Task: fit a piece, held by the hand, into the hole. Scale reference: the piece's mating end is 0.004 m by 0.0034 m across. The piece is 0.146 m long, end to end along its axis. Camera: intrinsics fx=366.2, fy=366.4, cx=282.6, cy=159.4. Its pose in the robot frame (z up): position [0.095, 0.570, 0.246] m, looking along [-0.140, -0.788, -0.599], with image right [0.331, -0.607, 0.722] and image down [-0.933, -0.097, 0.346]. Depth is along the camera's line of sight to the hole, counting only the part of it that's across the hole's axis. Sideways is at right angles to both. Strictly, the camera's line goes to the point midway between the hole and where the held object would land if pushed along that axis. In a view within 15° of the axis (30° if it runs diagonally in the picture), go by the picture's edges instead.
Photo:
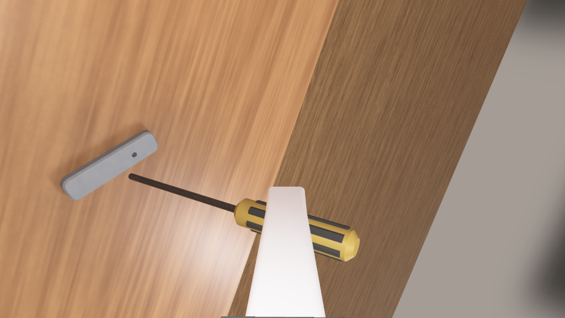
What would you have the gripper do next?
Tilt the piece's tail end 14° toward the bottom of the picture and 6° toward the viewer, pivoting on its tip. Roll it 18° anticlockwise, as seen from its tail end. Shift the piece 13 mm toward the top of the picture and 18 mm away from the viewer. Then push it straight in.
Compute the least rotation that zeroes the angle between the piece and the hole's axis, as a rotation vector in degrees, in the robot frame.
[-11, -10, 0]
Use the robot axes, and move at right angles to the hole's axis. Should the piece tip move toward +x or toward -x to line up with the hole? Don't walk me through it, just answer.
+x
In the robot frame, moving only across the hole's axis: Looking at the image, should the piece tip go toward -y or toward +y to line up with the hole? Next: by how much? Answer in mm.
21 mm -y
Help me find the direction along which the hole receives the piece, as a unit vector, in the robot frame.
[0.00, 0.00, -1.00]
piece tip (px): (130, 176)
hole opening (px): (134, 154)
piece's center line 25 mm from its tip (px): (159, 185)
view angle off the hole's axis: 34°
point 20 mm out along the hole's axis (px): (148, 164)
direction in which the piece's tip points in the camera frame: [-0.87, -0.20, 0.45]
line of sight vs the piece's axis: 42°
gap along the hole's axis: 38 mm
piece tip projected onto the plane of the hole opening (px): (104, 155)
